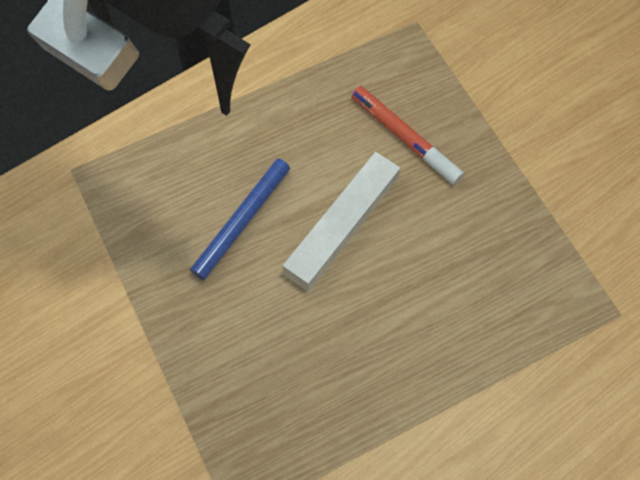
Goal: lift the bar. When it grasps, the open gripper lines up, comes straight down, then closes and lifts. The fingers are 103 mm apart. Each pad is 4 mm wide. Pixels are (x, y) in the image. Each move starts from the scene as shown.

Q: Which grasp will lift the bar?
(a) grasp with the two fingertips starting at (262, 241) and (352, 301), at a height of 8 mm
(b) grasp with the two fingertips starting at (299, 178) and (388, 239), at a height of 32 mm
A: (a)

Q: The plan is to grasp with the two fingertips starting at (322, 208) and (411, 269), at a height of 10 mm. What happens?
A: It's held firmly, and lifts cleanly.

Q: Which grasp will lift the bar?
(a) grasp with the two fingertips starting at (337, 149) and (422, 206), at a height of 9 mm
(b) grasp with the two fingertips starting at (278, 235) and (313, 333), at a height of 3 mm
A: (a)

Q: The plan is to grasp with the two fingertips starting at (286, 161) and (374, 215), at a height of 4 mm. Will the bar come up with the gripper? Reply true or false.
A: true

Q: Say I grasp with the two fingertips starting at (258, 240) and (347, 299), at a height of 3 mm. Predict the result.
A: It's held firmly, and lifts cleanly.

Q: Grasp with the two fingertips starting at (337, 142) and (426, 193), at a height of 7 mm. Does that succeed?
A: Yes.
